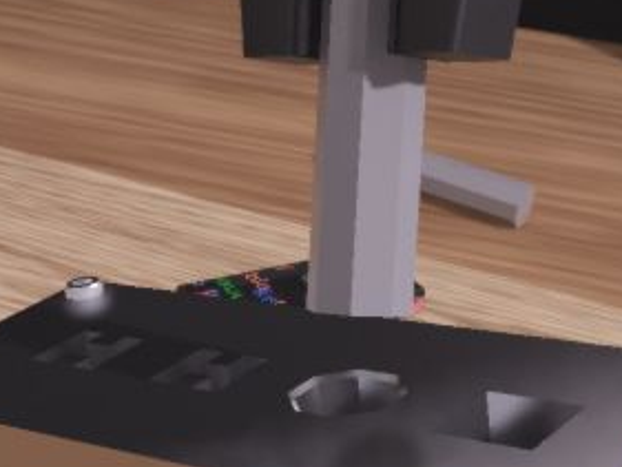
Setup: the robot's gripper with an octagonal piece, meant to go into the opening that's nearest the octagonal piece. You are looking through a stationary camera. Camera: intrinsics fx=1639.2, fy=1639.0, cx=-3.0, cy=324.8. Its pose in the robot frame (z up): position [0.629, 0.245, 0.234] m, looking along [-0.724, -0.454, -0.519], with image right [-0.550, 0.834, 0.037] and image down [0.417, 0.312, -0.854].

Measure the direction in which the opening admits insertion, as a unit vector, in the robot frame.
[0.06, 0.29, -0.95]
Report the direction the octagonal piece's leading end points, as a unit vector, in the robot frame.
[0.37, 0.24, -0.90]
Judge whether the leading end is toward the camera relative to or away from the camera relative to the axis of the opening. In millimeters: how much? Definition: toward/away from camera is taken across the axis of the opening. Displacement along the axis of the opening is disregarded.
2.1 mm toward
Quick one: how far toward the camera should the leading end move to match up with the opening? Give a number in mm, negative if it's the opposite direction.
-2.1
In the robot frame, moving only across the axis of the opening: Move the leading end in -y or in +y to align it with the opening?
-y
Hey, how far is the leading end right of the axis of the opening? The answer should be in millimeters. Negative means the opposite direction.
2.8
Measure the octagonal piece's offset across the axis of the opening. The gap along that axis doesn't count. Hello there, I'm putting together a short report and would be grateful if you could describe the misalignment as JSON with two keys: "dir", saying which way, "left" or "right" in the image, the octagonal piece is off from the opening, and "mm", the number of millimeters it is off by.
{"dir": "right", "mm": 2.8}
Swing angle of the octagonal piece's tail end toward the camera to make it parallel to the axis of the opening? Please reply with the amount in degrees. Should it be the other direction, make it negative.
16
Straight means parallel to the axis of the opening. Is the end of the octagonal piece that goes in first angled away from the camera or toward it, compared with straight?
toward
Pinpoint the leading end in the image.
[358, 312]
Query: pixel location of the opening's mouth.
[346, 392]
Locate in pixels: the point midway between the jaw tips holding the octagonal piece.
[373, 59]
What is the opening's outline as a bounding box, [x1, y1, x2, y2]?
[294, 372, 399, 413]
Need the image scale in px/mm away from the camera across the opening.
2.8
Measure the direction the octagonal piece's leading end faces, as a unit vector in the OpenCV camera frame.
[-0.04, 1.00, 0.09]
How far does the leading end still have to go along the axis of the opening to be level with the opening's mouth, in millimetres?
12.3 mm
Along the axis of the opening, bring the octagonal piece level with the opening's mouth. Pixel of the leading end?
[368, 396]
